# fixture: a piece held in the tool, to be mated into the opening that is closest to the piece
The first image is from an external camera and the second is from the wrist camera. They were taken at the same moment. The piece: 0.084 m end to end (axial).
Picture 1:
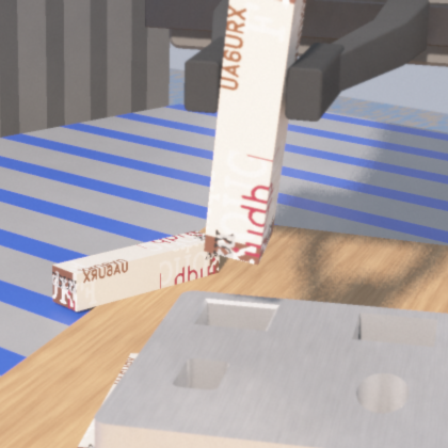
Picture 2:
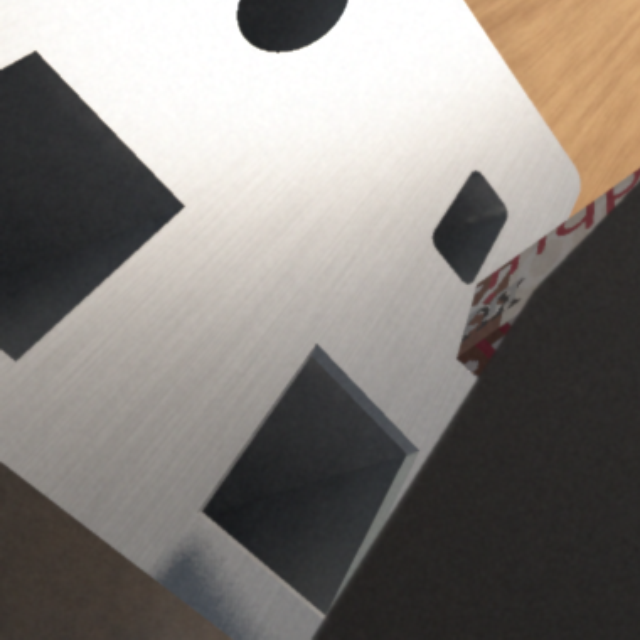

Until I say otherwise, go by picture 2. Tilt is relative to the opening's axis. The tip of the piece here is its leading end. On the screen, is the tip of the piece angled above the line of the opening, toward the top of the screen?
No
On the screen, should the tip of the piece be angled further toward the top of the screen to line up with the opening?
Yes
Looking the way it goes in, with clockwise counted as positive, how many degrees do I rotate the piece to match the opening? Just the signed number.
-4
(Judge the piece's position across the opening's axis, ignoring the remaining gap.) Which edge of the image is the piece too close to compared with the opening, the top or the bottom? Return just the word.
top
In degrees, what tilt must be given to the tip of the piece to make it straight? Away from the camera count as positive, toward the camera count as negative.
+10°
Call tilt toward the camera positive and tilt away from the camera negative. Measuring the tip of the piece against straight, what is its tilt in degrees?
+10°
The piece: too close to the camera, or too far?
Too far
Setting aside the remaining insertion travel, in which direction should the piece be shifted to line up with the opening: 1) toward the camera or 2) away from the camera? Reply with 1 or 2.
1
